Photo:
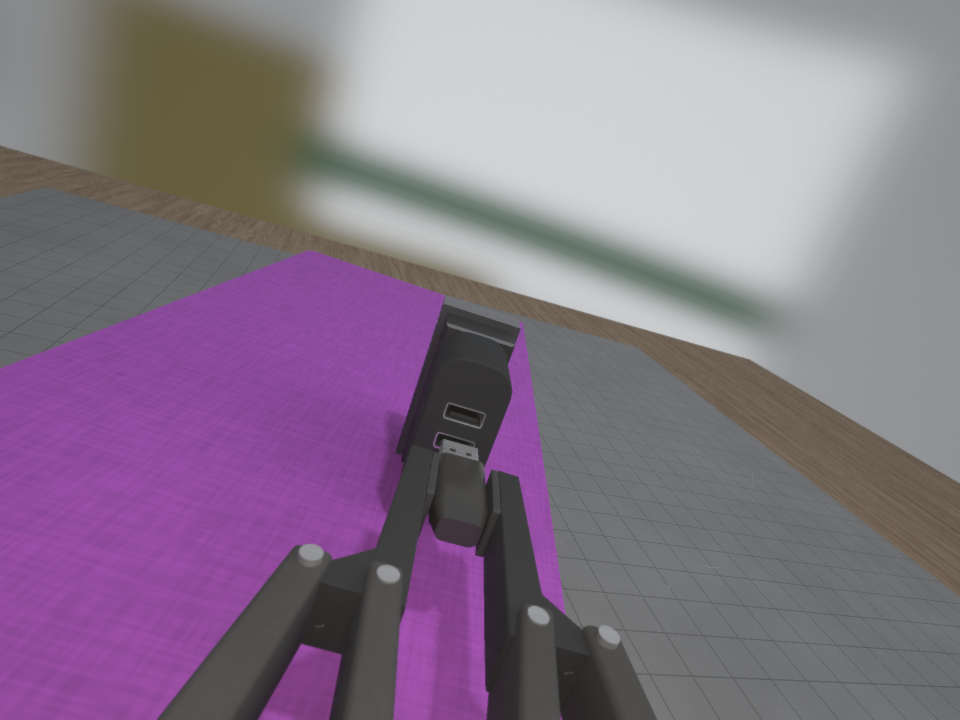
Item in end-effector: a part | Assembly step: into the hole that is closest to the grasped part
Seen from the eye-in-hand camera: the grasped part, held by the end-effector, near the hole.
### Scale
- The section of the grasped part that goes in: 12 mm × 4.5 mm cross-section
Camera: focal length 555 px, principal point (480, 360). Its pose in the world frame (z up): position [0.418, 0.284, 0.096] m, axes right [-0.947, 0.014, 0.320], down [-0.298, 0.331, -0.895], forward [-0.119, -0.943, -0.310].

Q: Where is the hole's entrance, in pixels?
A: (454, 444)

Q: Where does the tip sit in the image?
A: (458, 449)

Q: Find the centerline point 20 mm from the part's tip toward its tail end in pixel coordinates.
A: (458, 483)

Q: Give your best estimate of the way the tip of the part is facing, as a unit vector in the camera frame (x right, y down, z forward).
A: [-0.03, -0.36, 0.93]

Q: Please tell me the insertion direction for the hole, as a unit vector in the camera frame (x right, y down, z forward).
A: [-0.01, -0.33, 0.94]

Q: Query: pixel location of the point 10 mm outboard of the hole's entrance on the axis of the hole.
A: (453, 459)

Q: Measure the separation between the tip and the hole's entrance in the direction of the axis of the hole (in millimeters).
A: 2.7

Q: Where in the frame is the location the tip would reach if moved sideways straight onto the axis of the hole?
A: (453, 448)

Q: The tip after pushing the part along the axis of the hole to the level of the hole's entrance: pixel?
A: (458, 445)

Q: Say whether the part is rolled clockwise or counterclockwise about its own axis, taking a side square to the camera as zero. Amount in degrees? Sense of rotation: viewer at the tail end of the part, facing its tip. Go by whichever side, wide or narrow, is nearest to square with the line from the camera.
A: 18 degrees clockwise

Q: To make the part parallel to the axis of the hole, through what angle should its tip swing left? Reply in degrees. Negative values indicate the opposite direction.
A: -1

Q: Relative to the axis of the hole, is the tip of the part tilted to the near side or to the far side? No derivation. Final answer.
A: near side

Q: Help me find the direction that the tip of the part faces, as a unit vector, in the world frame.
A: [0.03, -1.00, 0.03]

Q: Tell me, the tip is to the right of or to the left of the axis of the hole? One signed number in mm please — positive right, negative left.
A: 1.6

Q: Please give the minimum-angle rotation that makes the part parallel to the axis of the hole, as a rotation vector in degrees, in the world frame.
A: [1, 0, -2]

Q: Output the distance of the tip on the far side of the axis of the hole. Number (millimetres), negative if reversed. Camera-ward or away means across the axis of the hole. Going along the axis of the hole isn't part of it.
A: 0.2

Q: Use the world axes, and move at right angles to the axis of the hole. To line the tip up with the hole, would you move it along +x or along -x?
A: +x
